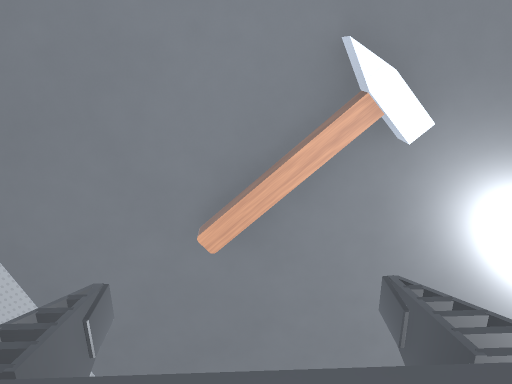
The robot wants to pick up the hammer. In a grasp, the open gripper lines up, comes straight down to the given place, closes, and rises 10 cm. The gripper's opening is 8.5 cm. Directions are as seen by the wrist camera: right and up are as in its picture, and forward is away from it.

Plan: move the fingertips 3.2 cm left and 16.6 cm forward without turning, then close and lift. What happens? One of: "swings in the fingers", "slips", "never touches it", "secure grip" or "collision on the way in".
slips

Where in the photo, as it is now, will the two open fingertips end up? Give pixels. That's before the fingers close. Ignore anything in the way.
(151, 238) and (266, 236)
